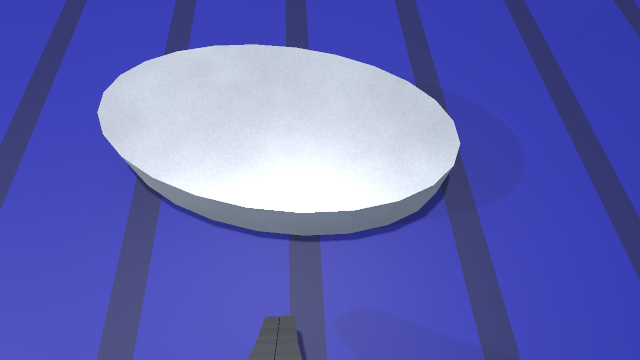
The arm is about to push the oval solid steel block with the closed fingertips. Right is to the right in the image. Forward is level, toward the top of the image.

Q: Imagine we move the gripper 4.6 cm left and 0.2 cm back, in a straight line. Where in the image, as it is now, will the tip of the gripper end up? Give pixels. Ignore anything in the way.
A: (106, 330)

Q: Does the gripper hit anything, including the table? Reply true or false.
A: false

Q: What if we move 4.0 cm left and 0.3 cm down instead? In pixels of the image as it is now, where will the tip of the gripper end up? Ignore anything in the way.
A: (138, 323)

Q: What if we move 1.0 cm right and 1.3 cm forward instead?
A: (318, 273)

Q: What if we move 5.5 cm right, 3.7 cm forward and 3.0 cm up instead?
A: (502, 142)

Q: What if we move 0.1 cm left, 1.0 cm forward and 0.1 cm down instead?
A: (281, 284)
